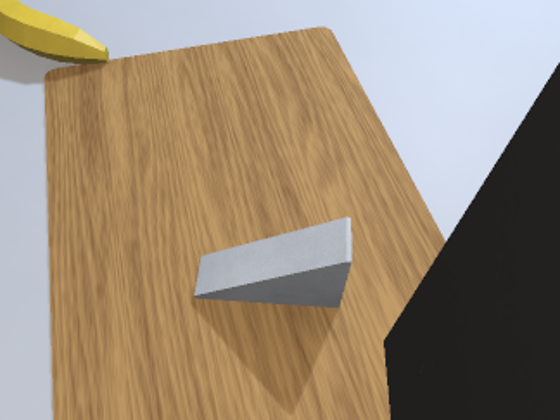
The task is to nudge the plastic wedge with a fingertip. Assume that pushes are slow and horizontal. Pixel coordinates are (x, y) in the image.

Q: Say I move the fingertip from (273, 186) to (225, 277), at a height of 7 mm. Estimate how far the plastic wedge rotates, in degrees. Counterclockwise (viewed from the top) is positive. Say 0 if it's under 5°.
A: 32
